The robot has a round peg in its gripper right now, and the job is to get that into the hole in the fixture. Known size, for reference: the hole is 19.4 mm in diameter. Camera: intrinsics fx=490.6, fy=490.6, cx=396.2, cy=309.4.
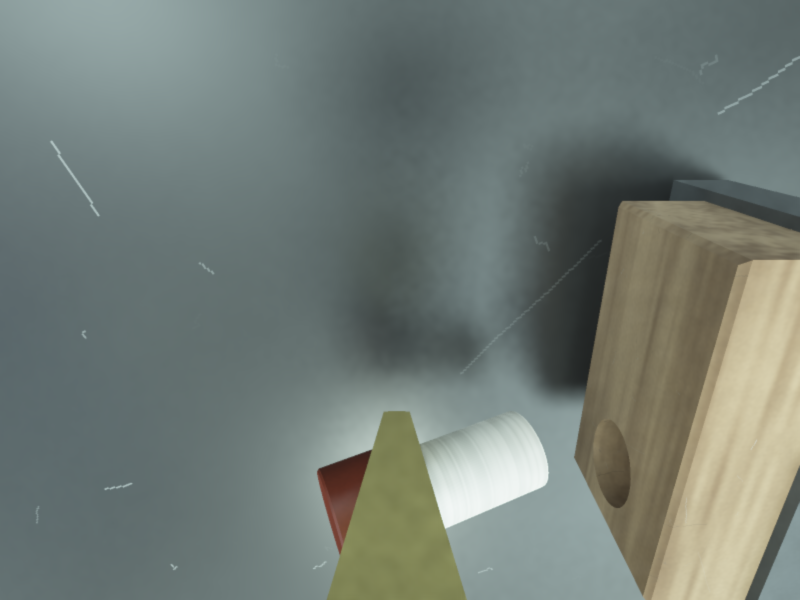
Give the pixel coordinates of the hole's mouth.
(610, 462)
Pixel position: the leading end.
(523, 448)
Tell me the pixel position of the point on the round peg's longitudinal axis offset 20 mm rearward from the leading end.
(451, 477)
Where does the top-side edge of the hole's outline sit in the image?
(605, 418)
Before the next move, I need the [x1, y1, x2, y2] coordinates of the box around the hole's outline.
[593, 418, 630, 507]
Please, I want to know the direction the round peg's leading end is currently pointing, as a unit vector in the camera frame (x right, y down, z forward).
[0.92, -0.26, 0.28]
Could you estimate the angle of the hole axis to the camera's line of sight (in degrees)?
67
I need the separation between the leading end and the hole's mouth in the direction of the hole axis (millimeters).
17.5
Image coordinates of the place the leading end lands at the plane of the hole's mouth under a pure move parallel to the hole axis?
(595, 448)
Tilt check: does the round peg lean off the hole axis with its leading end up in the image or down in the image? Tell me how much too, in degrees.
19 degrees up
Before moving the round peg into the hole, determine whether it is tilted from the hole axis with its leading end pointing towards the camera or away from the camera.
away
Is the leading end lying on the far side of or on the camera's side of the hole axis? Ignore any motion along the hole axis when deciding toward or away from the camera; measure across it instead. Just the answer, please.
far side
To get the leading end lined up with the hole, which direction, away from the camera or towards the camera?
towards
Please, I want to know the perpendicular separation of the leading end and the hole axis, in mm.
8.5
